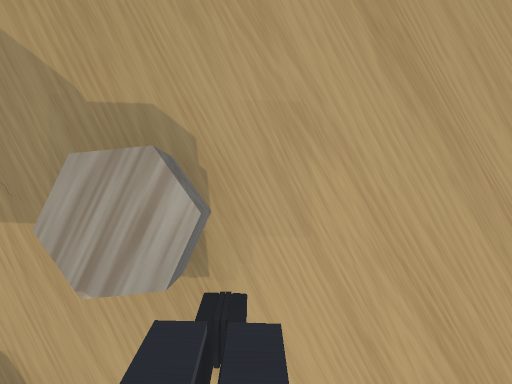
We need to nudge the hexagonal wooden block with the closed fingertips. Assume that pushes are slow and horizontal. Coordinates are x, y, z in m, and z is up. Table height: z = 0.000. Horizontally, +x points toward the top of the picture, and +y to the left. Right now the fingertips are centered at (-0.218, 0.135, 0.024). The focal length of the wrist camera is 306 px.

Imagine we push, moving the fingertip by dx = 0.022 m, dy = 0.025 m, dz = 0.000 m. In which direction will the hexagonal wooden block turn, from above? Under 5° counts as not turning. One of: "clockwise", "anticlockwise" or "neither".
neither

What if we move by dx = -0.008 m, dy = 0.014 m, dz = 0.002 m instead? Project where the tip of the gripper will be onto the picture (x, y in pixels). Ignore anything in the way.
(190, 335)

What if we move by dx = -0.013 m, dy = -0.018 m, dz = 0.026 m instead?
(273, 383)

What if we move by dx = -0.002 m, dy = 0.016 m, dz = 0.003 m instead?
(183, 320)

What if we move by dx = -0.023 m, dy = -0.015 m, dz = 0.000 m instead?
(263, 372)
